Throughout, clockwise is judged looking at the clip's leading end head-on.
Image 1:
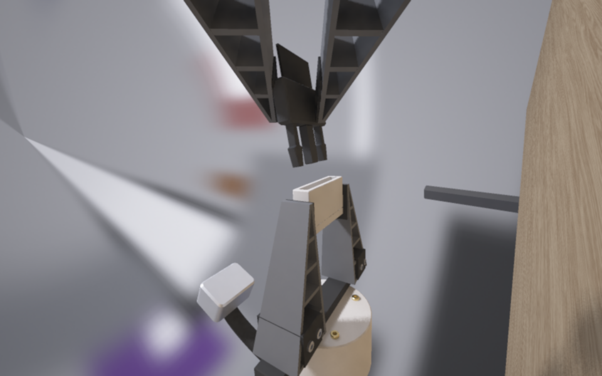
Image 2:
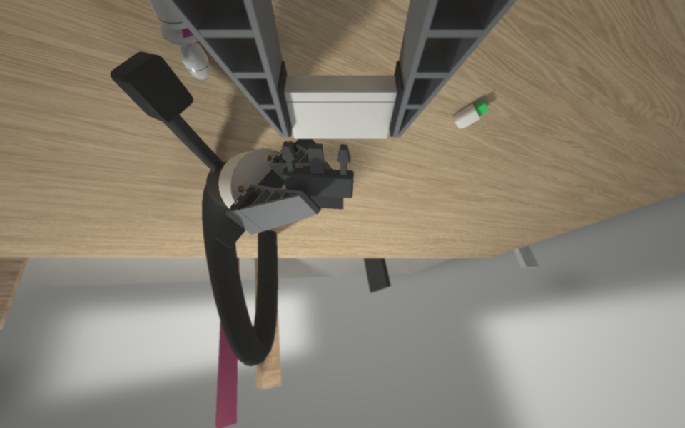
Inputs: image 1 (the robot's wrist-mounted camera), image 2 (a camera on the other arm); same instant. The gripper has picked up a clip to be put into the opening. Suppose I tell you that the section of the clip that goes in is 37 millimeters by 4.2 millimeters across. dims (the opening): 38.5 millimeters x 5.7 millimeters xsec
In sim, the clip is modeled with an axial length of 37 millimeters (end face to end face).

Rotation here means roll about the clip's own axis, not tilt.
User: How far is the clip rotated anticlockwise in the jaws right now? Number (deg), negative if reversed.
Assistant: 28.7
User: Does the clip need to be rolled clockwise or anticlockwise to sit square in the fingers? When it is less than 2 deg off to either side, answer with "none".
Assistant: clockwise
